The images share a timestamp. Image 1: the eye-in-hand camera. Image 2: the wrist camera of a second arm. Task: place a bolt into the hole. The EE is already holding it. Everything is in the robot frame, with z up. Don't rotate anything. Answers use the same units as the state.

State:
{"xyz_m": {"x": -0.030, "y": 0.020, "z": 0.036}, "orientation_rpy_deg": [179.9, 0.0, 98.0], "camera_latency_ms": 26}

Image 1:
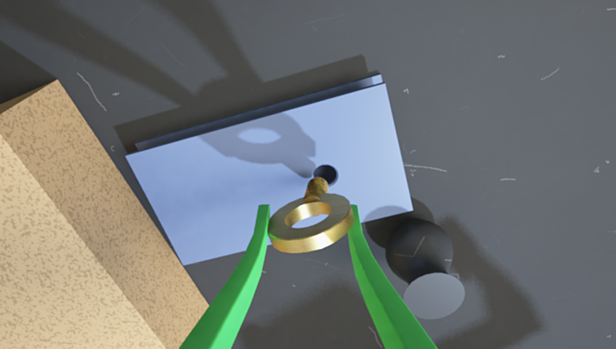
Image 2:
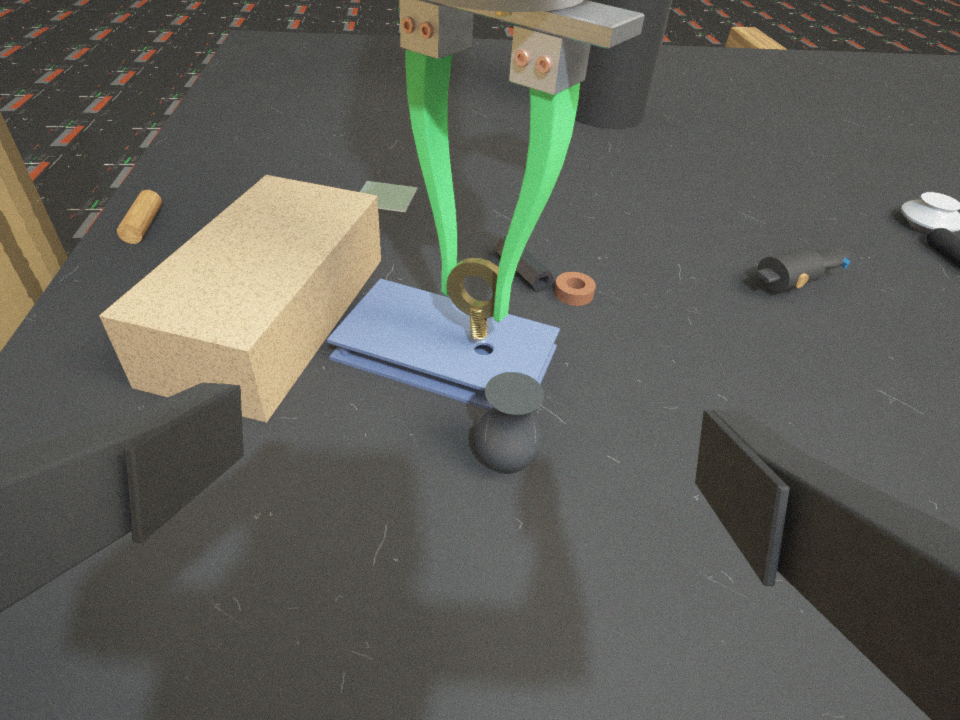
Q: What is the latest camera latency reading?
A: 26 ms
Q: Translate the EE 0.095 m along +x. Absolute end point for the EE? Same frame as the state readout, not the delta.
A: {"x": 0.065, "y": 0.020, "z": 0.036}
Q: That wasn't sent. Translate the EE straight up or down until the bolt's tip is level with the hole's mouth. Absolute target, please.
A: {"x": -0.030, "y": 0.020, "z": 0.029}
